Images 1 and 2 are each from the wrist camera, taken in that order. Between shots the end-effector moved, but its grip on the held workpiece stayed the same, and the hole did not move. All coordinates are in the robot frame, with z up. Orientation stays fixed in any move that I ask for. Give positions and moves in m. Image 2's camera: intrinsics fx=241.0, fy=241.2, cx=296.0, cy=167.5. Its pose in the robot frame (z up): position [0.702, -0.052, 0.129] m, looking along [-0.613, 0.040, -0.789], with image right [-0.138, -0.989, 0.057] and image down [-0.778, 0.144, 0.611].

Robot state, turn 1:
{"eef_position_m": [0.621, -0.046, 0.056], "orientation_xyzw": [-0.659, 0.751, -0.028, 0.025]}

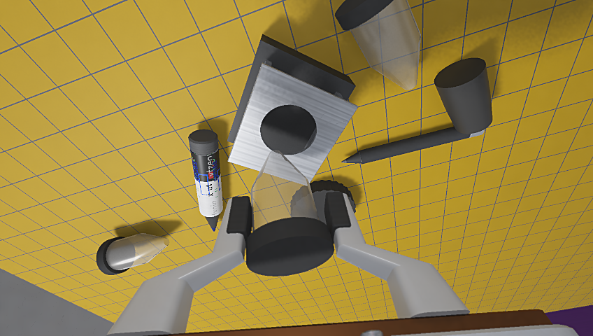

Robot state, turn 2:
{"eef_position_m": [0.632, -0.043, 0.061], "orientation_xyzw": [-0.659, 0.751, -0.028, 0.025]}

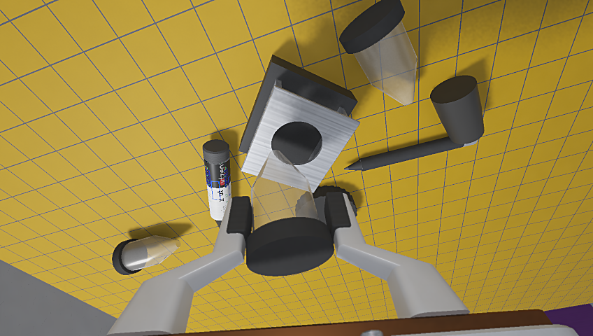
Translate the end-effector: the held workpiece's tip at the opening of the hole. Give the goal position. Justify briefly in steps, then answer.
Now at [0.632, -0.043, 0.061]
Move by [-0.002, -0.011, -0.009]
x: 0.632 - 0.002 = 0.630
y: -0.043 - 0.011 = -0.054
z: 0.061 - 0.009 = 0.052
So: [0.630, -0.054, 0.052]

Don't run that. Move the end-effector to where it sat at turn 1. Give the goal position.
[0.621, -0.046, 0.056]
